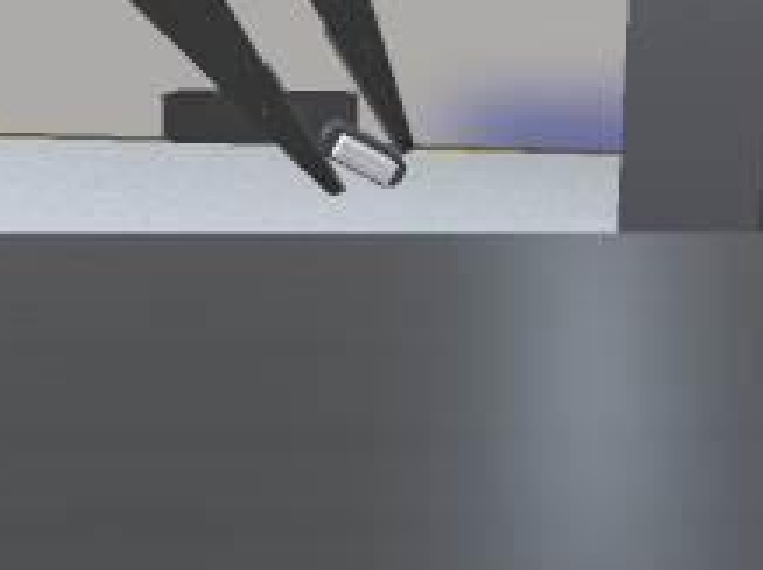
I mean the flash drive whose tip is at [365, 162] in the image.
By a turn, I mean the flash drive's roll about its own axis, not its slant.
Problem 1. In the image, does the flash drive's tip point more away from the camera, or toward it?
toward
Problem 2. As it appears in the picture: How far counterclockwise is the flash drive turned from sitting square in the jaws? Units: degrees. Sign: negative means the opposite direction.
30
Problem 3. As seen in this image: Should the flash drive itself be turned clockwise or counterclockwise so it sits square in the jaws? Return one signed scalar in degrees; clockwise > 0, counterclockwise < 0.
30
